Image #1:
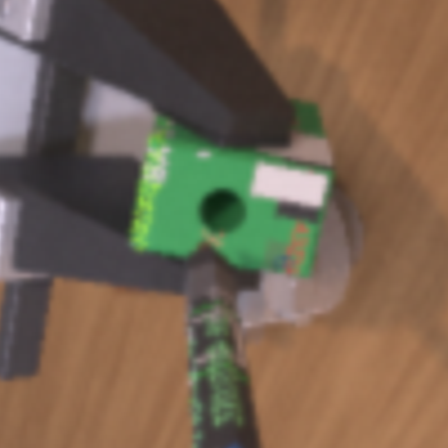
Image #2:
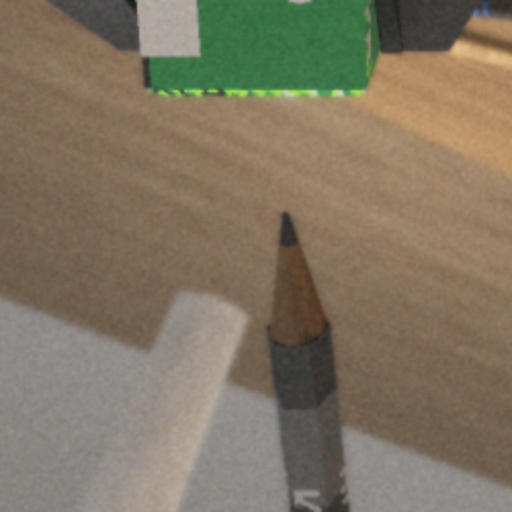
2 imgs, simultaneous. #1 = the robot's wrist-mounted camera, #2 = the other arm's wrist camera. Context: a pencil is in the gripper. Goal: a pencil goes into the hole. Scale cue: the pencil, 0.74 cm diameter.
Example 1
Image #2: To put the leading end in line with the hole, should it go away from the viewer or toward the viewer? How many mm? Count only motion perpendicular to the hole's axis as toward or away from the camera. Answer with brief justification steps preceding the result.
Image #2: leading end at (285, 212), hole at (285, 52)
Image #1: leading end at (204, 241), hole at (222, 211)
Let g be the gap along the axis, d the offset away from image #2's camera, and s the offset to the right in image #2
s ≈ -0.8 mm
In image #2 it looks 17.2 mm out along the axis: 0.96 g - 0.29 d = 17.2
In image #1 it looks -2.7 mm across the axis (right is positive): 0.93 d + 0.37 s = -2.7
Solving: g = 17.1 mm, d = -2.6 mm
=> 2.6 mm away
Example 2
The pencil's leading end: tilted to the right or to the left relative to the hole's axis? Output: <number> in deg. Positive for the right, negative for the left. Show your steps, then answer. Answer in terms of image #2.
Leading end at (285, 212)
30 mm back along its center line: (311, 440)
If it were straight, that would be at (296, 451)
The difference has a component of 15.7 px to the right
At about 8.81 px/mm, that's 15.7 / 8.81 = 1.8 mm
Its rear end leans asin(1.8 / 30) = 3° that way, so its leading end points to the left
=> -3
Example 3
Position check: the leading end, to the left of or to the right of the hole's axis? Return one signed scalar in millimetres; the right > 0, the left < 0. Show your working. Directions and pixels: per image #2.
Leading end at (285, 212), hole at (285, 52)
Gap along the axis ≈ 17.2 mm
Pushed straight in, it lands at (278, 60)
Its miss has a component of 7.7 px to the left
Scale that way ≈ 9.64 px/mm
Offset = 7.7 / 9.64 = 0.8 mm
=> -0.8
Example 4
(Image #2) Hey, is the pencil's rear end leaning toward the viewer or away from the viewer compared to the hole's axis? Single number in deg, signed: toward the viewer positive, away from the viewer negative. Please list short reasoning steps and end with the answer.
Leading end at (285, 212)
30 mm back along its center line: (311, 440)
If it were straight, that would be at (296, 451)
The difference has a component of 7.0 px away from the viewer
At about 6.66 px/mm, that's 7.0 / 6.66 = 1.1 mm
Its rear end leans asin(1.1 / 30) = 2° that way, so its leading end points toward the viewer
=> -2
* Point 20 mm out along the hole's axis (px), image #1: (220, 249)
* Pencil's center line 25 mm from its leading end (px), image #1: (209, 291)
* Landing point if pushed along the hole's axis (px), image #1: (206, 209)
